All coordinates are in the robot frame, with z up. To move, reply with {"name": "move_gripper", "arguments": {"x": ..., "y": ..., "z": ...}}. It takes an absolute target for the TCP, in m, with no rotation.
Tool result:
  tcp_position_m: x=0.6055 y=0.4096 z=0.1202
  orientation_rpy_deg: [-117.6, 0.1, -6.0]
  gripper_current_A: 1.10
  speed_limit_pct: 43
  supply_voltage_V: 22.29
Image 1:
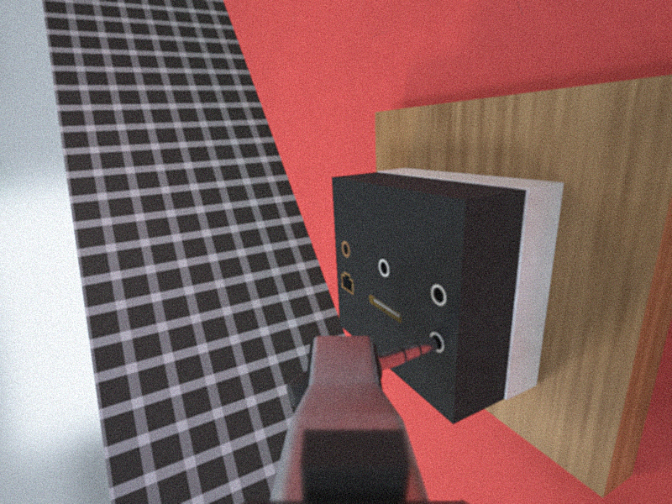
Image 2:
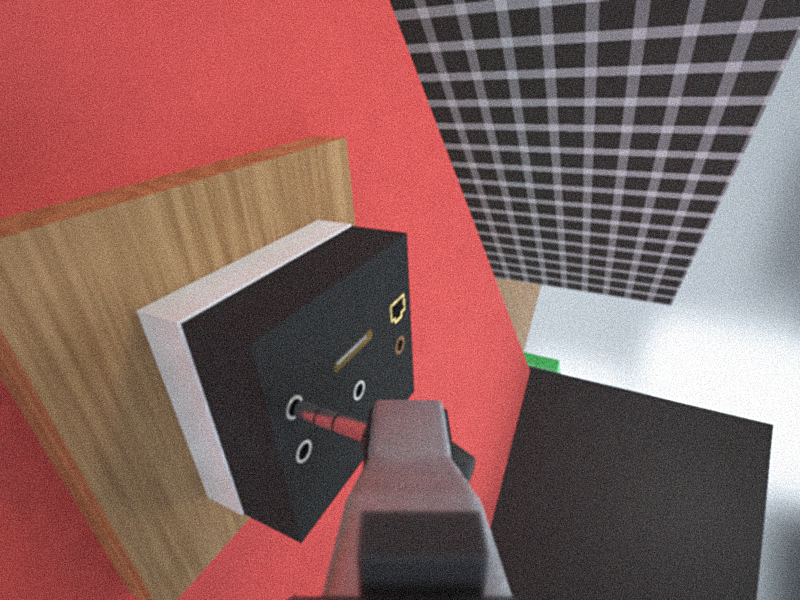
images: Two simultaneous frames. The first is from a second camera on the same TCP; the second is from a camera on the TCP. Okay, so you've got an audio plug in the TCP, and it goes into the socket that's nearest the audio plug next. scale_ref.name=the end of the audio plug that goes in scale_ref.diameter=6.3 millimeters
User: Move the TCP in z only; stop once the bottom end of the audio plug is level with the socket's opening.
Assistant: {"name": "move_gripper", "arguments": {"x": 0.6055, "y": 0.4096, "z": 0.1187}}
